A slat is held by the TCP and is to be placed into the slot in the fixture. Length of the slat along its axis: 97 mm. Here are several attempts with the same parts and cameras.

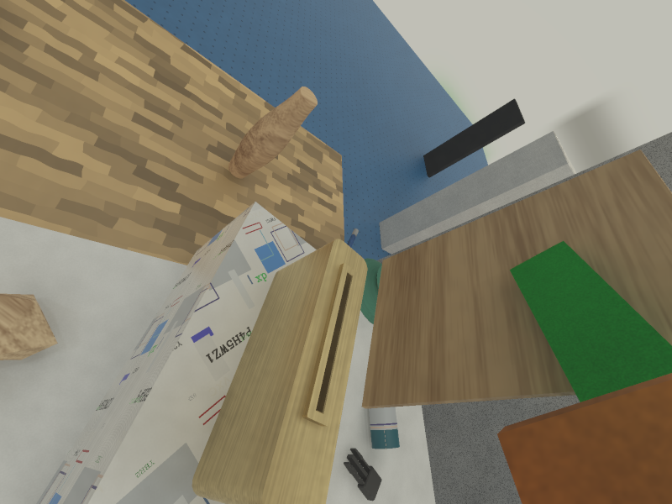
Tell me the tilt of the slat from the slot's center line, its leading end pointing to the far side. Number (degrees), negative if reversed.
0

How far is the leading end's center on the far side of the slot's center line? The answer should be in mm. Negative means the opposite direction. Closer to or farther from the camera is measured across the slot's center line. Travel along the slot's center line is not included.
-0.2

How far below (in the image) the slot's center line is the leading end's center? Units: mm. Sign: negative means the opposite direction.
+0.5

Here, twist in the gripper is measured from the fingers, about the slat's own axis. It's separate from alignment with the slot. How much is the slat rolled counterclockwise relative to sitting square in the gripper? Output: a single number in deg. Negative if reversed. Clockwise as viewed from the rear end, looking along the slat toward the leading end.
0

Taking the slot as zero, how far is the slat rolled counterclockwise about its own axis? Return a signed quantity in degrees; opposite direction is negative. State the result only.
0
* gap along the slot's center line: 22.8 mm

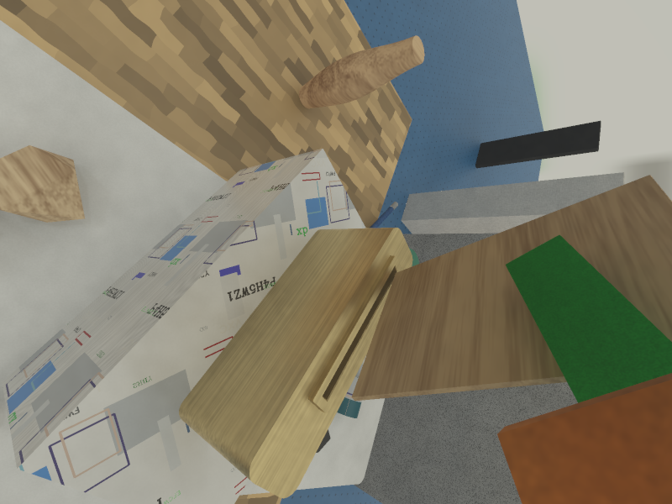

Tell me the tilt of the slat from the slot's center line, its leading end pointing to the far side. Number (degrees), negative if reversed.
+7

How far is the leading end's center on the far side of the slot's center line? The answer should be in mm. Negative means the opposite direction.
-2.4

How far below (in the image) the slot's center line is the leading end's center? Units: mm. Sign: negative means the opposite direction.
-1.2

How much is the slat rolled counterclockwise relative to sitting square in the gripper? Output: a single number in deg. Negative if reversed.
-14

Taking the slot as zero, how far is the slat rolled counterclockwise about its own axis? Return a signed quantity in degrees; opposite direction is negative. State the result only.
-6
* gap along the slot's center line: 8.5 mm

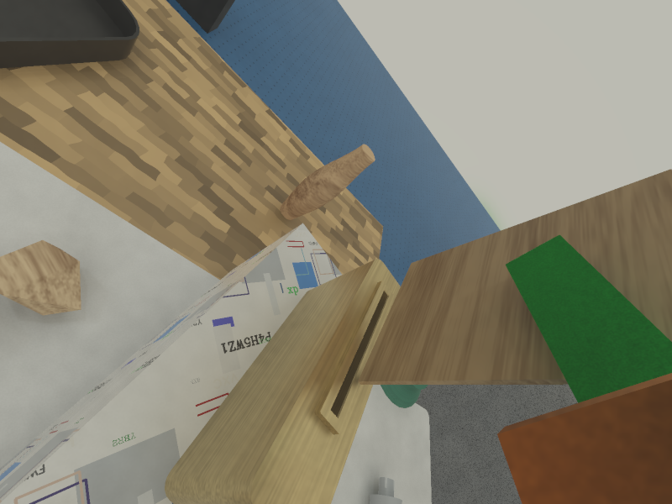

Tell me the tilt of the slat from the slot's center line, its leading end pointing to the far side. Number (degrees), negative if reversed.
+11

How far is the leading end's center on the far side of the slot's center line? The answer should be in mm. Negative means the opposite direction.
+12.4

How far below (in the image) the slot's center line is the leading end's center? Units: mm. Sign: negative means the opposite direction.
-7.5

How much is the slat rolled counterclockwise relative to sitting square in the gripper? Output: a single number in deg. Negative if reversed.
-13

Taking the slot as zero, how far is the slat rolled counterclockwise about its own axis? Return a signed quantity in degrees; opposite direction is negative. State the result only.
+6
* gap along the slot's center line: 7.6 mm
